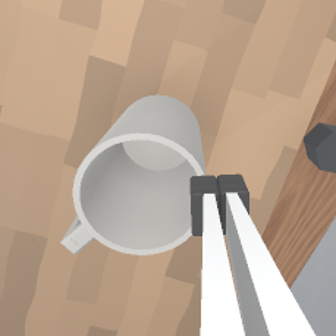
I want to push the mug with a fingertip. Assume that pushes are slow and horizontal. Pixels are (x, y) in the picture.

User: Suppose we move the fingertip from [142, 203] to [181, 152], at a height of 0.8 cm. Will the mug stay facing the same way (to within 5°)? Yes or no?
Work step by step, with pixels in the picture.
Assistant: In the picture, it goes mostly up.
The center of mass is at [146, 160]. Projected to the push's height, it's at [152, 142].
The push's line passes right of the center of mass.
Pushing up, right of the center of mass, turns it counterclockwise.
Answer: No
